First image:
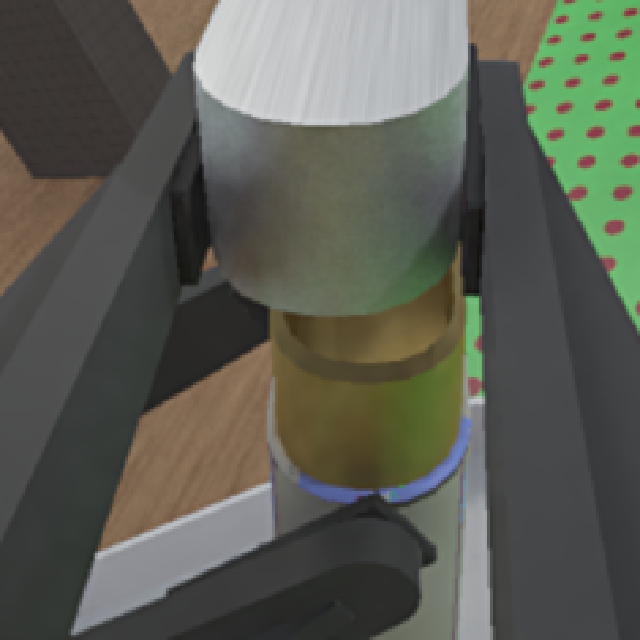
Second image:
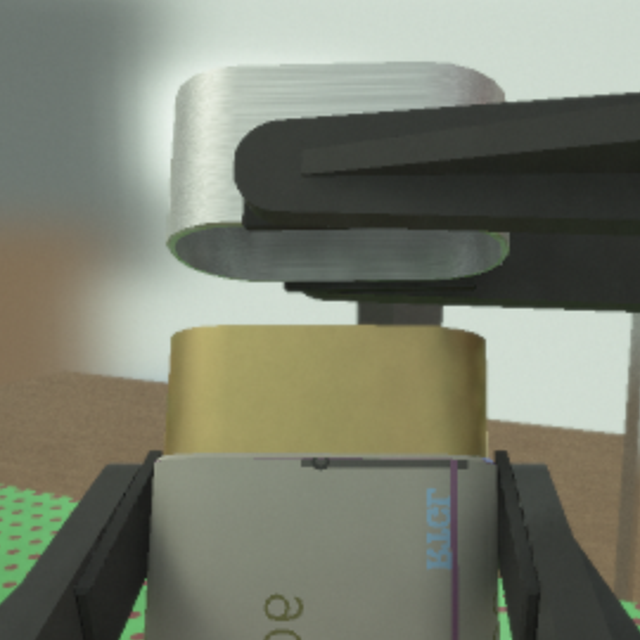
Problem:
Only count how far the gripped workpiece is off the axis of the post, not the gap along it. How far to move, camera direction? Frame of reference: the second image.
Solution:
2.7 mm away from the camera.
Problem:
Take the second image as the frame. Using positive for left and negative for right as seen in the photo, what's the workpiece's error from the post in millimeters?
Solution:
-0.9 mm
